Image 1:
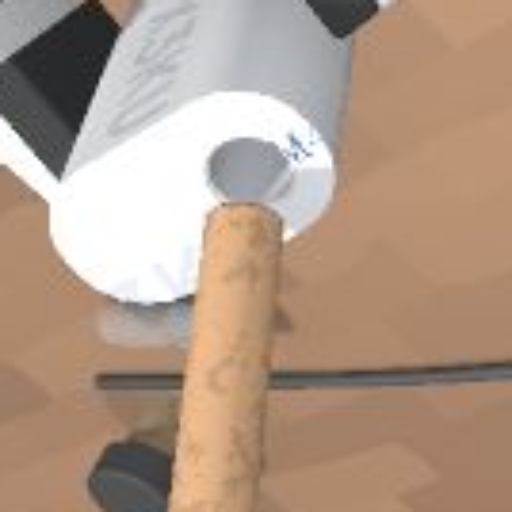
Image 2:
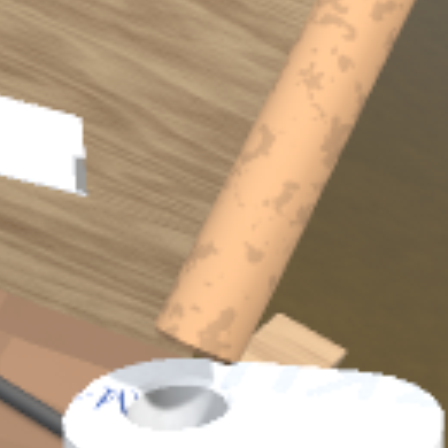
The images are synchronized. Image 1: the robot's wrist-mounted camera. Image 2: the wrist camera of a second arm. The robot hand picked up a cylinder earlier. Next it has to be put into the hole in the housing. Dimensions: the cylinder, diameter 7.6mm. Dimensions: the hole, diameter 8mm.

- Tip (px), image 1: [245, 214]
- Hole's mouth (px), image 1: [250, 175]
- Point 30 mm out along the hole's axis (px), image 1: [205, 376]
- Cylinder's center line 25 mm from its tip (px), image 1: [216, 474]
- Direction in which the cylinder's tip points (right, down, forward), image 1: [0.04, -0.91, 0.41]
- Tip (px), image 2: [194, 348]
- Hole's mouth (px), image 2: [177, 403]
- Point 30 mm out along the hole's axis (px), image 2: [171, 47]
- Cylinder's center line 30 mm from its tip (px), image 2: [354, 22]
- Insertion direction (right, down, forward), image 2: [-0.05, 0.97, 0.24]
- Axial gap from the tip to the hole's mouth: 4 mm
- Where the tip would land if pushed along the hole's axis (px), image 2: [194, 395]
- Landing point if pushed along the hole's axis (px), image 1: [250, 190]

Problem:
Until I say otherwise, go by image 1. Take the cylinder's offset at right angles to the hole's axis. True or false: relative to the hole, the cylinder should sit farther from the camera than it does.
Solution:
False

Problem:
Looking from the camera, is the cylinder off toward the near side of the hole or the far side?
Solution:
Far side

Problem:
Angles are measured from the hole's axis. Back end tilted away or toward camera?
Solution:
away

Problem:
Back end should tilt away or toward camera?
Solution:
toward
